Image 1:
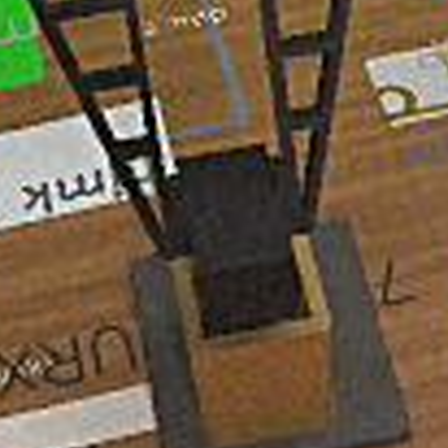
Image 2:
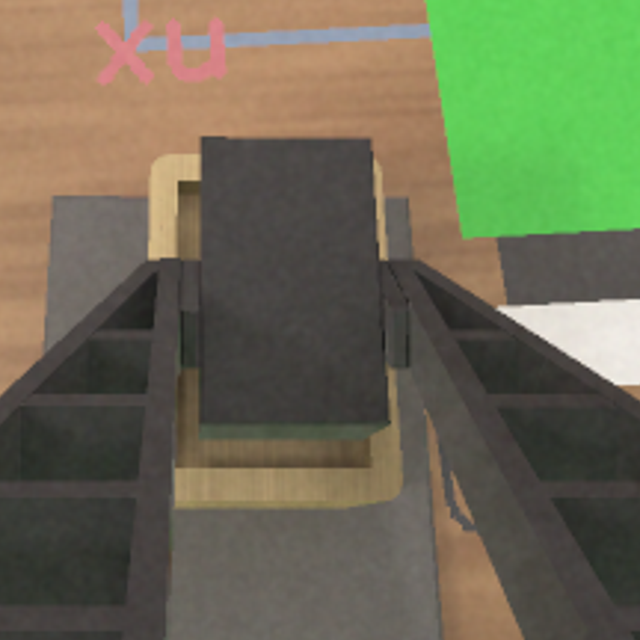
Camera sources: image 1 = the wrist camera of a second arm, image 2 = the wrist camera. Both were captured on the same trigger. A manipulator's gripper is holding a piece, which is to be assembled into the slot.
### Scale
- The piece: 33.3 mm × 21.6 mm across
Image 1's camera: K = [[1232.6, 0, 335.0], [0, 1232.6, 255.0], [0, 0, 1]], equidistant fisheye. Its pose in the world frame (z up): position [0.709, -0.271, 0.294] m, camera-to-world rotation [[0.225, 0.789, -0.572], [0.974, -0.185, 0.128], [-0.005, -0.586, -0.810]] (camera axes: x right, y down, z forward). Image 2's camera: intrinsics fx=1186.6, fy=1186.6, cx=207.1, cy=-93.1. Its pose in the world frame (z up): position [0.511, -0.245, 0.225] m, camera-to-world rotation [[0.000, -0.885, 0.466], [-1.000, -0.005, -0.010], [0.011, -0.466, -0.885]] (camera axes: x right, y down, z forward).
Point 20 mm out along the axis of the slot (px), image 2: (278, 290)
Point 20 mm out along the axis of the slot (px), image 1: (237, 212)
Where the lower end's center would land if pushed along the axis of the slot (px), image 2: (277, 307)
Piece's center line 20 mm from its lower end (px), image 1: (233, 217)
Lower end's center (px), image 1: (239, 268)
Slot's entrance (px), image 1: (243, 264)
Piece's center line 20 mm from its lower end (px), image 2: (287, 279)

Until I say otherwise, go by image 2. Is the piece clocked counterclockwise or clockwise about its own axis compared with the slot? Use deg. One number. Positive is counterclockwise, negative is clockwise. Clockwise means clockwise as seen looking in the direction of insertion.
0
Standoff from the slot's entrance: 0.2 mm

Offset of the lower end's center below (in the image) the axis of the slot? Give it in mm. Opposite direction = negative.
-1.2

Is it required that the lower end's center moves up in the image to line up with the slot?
No
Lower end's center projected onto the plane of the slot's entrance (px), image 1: (239, 269)
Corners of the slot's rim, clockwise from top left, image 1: (178, 213), (280, 194), (312, 317), (203, 339)
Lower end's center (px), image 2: (277, 307)
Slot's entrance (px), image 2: (269, 316)
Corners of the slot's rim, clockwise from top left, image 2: (177, 181), (355, 181), (371, 467), (173, 467)
